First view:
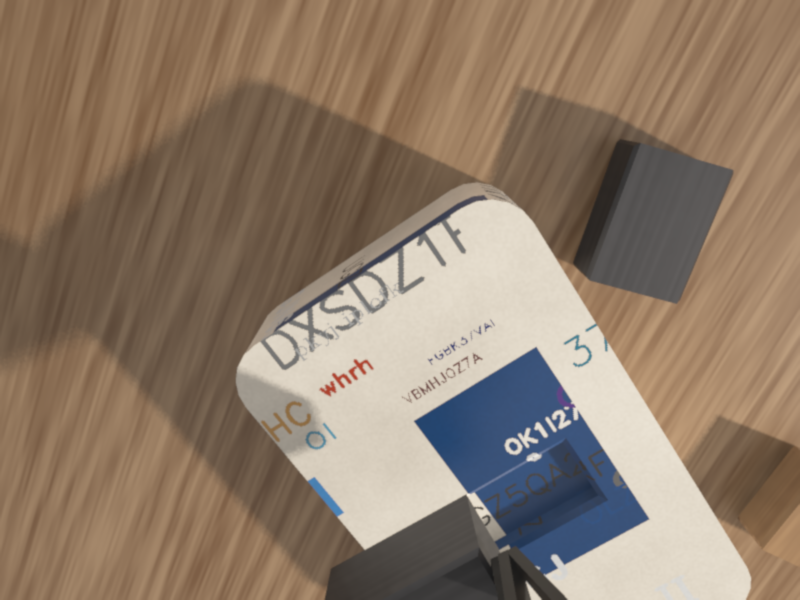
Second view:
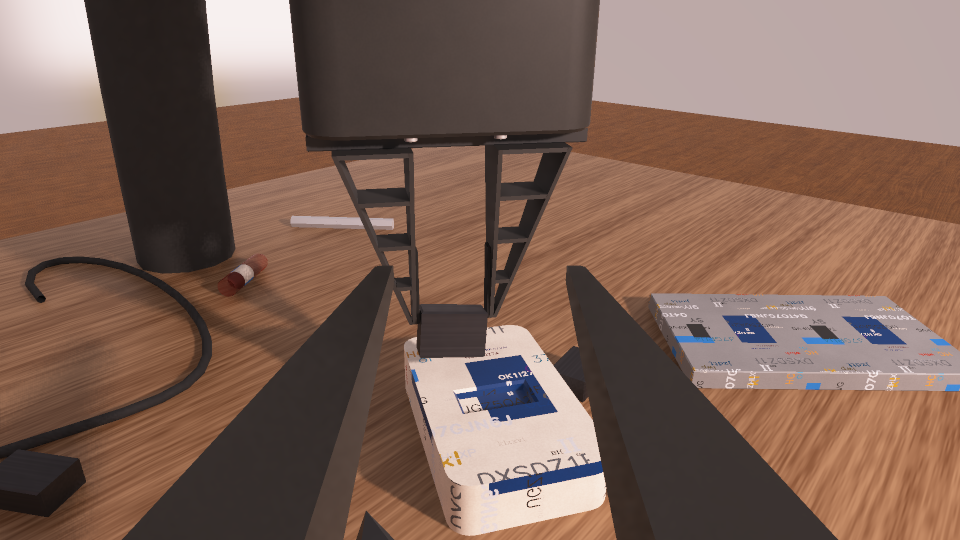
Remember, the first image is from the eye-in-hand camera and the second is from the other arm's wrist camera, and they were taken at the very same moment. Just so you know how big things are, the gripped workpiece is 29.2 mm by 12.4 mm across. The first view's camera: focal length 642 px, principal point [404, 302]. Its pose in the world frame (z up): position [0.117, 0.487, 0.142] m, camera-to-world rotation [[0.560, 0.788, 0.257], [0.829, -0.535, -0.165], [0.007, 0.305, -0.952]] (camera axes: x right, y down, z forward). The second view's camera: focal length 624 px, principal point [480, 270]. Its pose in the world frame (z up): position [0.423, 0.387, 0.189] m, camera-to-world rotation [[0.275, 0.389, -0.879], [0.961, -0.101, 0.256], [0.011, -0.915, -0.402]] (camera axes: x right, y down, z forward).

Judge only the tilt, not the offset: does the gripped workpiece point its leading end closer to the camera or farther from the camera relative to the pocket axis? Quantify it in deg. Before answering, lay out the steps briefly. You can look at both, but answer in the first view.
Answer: If it were straight, the gripped workpiece would be seen about 39° from end-on
It's seen about 28° from end-on
Its back end leans 39 - 28 = 11° closer to the camera, so its leading end points farther from the camera
=> Farther, 11°
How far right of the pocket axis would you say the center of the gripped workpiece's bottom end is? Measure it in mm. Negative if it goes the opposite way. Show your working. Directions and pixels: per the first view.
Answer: Leading end at [414, 556], pocket at [516, 509]
Gap along the axis ≈ 16.8 mm
Pushed straight in, it lands at [412, 502]
Its miss has a component of 100.9 px left
Scale that way ≈ 4.68 px/mm
Offset = 100.9 / 4.68 = 21.6 mm
=> -21.6
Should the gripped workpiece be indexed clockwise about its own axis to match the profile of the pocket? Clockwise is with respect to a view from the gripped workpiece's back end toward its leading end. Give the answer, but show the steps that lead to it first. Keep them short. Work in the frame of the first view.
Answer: Across its leading end, its midline runs from [351, 590] to [478, 521]
Matched to the pocket, that would run from [354, 595] to [475, 517]
So it's rolled about 4° clockwise
=> No
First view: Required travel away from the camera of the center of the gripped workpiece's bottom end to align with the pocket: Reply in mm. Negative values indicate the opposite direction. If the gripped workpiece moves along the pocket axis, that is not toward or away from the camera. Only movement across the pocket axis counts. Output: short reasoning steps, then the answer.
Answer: The first view: leading end at [414, 556], pocket at [516, 509]
The second view: leading end at [450, 353], pocket at [495, 395]
Let g be the gap along the axis, d the offset away from the first view's camera, and s the offset to the right in the first view
s ≈ -21.6 mm
In the first view it looks 3.7 mm out along the axis: 0.6 g + 0.79 d + 0.1 s = 3.7
In the second view it looks 18.2 mm out along the axis: 0.82 g - 0.57 d - 0.07 s = 18.2
Solving: g = 16.7 mm, d = -5.3 mm
=> 5.3
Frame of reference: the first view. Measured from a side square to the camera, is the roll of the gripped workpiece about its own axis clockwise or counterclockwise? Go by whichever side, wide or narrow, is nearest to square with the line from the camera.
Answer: Counterclockwise
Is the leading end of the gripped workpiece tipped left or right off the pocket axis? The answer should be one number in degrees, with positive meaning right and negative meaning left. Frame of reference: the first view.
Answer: -2
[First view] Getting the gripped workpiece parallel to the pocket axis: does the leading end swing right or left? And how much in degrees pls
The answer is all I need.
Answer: Right, 2°
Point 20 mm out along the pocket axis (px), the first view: [534, 575]
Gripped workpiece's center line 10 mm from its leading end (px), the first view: [415, 586]
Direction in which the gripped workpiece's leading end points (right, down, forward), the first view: [0.00, -0.12, 0.99]
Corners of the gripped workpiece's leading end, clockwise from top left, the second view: [418, 349], [477, 348], [482, 357], [421, 358]
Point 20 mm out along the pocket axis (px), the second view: [496, 357]
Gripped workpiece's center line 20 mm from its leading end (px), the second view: [452, 310]
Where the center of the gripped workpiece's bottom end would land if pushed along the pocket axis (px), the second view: [450, 384]
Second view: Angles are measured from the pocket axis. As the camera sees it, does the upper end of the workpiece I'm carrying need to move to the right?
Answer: No
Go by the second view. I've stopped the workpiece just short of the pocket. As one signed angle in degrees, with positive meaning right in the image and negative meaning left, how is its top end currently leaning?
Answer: 3°
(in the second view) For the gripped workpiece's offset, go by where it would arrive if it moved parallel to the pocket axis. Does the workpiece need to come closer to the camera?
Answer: Yes.
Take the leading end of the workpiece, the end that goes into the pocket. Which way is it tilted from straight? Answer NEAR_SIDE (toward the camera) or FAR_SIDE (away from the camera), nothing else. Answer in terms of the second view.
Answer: NEAR_SIDE
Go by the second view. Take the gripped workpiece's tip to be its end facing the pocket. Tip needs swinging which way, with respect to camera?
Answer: Away from the camera.
